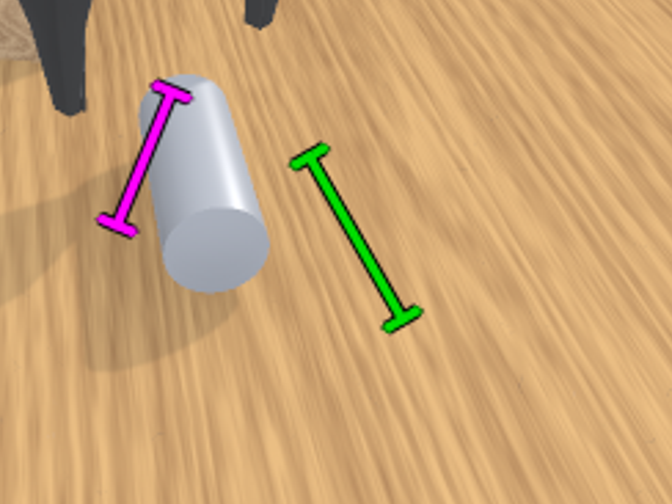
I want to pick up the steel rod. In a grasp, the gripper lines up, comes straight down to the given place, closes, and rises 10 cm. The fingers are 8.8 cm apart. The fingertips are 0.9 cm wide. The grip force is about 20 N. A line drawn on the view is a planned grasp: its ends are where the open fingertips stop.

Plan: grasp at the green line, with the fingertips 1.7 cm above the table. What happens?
The fingers miss it, and close on air.
